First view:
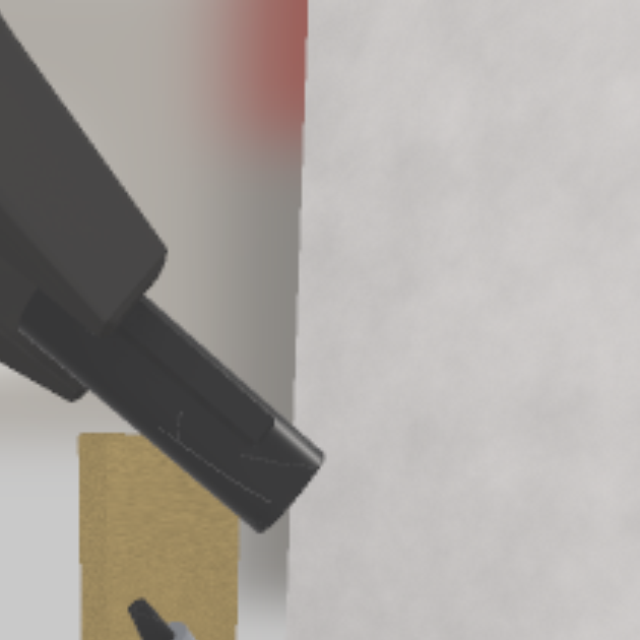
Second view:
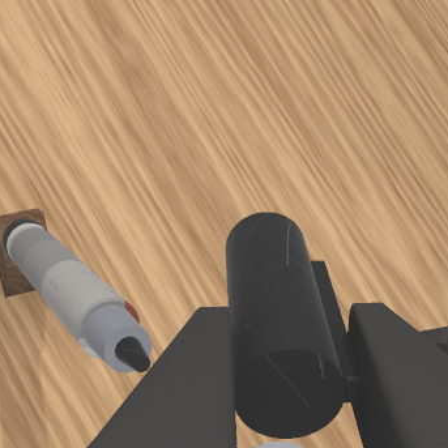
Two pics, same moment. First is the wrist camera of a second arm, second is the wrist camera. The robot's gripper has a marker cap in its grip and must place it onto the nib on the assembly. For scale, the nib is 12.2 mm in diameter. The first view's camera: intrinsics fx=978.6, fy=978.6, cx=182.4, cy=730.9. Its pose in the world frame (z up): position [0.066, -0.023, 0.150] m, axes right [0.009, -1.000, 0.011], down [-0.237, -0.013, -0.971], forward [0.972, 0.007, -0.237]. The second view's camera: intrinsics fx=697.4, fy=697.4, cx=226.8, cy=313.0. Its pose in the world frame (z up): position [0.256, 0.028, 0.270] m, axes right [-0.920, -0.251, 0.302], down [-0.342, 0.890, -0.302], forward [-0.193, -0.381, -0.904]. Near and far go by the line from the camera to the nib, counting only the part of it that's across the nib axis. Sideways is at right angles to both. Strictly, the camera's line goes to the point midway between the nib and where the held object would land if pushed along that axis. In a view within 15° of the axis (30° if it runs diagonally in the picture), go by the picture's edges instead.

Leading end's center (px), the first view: [292, 495]
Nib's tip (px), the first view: [136, 604]
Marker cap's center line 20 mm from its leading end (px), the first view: [194, 410]
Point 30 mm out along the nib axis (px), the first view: [43, 461]
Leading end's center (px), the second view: [265, 248]
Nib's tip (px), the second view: [142, 364]
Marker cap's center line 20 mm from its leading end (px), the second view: [273, 297]
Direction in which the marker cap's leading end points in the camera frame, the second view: [-0.02, -0.52, 0.86]
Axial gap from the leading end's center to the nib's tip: 8 mm
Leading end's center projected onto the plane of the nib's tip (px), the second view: [245, 239]
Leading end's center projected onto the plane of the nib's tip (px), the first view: [313, 537]
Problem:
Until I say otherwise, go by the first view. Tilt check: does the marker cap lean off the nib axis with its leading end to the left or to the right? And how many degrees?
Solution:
20° right
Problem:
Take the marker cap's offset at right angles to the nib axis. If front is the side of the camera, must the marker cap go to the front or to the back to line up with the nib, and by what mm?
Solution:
To the back, 13 mm.
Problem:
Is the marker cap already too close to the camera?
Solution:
Yes
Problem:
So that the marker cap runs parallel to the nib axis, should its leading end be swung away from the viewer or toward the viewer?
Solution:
Away
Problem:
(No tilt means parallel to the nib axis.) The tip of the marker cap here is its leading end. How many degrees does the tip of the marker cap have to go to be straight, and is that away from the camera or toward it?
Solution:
19°, away from the camera
